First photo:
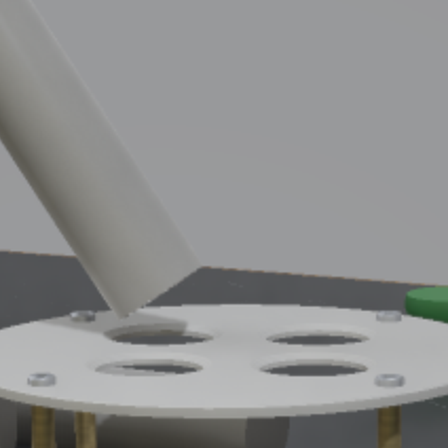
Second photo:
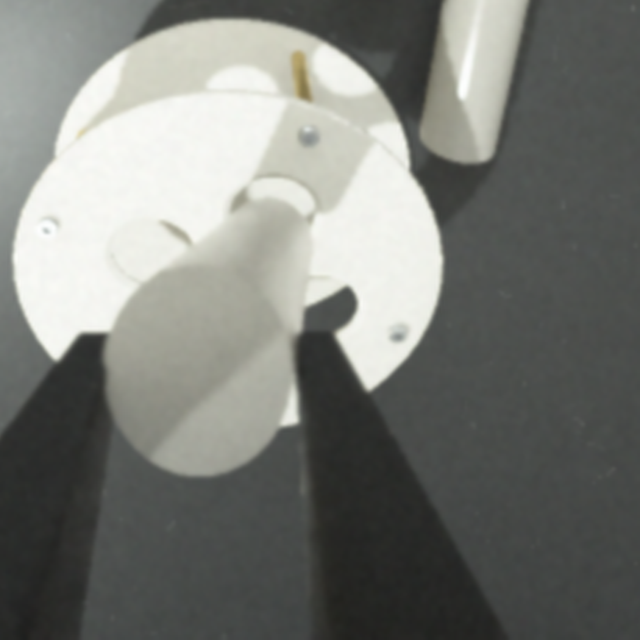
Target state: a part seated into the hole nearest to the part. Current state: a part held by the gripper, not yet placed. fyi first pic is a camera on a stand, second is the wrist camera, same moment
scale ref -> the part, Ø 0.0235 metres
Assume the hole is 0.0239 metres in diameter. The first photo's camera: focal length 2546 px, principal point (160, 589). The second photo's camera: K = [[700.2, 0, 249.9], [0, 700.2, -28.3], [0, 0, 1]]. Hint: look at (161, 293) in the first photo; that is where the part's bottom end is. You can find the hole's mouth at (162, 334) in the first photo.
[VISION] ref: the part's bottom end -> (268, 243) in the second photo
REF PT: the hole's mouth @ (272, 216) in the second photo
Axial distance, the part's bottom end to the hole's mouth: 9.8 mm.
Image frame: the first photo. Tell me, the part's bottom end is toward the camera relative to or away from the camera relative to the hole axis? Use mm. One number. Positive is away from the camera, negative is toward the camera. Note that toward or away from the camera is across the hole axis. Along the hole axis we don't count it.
-1
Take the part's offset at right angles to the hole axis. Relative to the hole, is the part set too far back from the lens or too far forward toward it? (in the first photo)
Too far forward toward the lens, 1 mm.
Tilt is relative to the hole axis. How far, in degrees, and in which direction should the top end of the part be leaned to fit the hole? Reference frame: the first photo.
32.5° to the right
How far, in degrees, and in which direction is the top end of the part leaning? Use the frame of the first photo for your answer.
32.5° to the left
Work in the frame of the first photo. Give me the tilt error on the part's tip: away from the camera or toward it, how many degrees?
Toward the camera, 10.4°
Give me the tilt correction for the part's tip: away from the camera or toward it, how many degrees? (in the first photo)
Away from the camera, 10.4°
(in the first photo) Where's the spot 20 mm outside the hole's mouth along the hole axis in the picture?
(161, 248)
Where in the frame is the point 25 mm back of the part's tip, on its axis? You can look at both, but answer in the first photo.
(101, 202)
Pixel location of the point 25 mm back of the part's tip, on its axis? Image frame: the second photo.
(259, 259)
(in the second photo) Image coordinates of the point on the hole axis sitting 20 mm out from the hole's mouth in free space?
(275, 270)
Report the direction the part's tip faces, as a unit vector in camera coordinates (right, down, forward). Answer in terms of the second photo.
[0.11, 0.23, 0.97]
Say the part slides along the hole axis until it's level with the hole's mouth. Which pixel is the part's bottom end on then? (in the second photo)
(267, 218)
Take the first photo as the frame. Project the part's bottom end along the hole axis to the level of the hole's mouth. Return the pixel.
(162, 335)
